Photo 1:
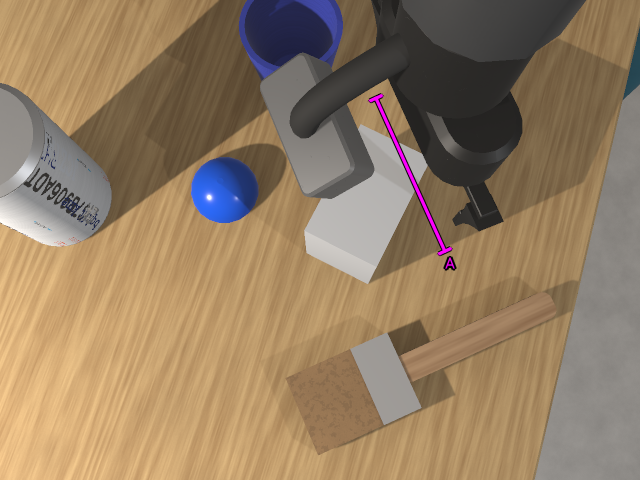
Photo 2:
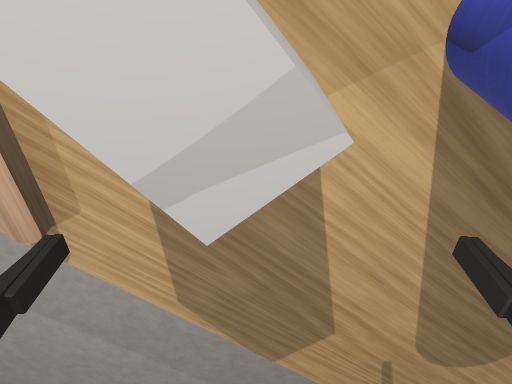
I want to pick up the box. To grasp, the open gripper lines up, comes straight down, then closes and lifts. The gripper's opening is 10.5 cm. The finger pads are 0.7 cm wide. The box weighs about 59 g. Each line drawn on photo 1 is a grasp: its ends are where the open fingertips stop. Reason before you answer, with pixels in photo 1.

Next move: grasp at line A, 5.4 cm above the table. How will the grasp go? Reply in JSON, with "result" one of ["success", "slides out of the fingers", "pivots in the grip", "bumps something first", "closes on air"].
Open fingertips: (375, 98) and (444, 251)
Way in: clear.
The fingers overlap it by 1.7 cm from their tips.
They meet a corner or a slope.
That's too steep for friction to hold.
Answer: {"result": "slides out of the fingers"}
